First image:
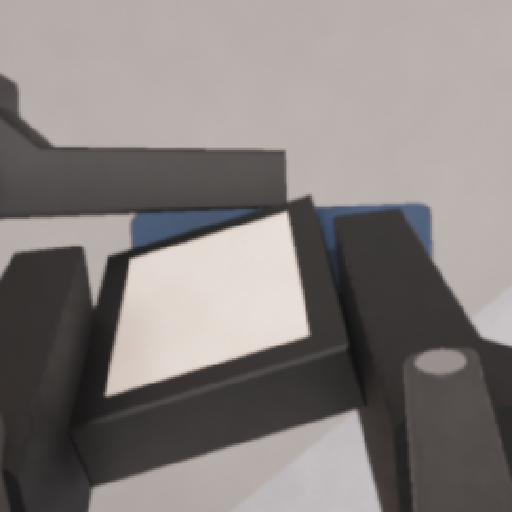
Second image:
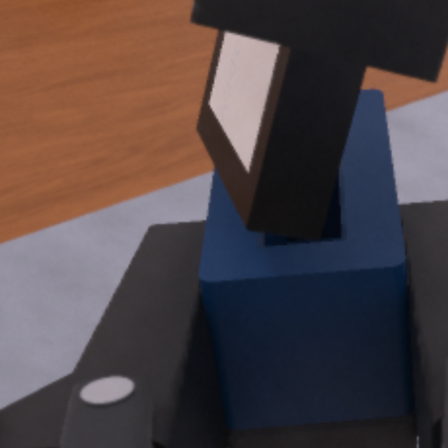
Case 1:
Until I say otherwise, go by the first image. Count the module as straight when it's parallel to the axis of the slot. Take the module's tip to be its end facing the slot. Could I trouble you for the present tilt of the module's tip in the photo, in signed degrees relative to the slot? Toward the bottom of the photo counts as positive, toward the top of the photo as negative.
-19°
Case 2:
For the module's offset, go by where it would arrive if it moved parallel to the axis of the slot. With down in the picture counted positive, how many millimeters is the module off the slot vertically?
-5.2 mm
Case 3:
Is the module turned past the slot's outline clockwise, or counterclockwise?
counterclockwise
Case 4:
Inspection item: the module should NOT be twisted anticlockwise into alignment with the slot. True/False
True
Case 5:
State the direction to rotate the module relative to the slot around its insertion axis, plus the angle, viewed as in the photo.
clockwise, 14°
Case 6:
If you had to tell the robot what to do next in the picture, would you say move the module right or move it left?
I'd say move it right.
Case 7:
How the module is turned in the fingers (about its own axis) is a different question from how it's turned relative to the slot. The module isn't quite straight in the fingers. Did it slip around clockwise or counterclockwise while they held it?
It slipped around counterclockwise, 11 degrees.
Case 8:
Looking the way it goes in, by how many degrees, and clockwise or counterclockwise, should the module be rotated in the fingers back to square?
It should be rotated 11° clockwise back to square.
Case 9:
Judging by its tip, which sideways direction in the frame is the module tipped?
Left
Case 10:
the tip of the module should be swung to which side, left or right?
right
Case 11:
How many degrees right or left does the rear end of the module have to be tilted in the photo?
11° left.
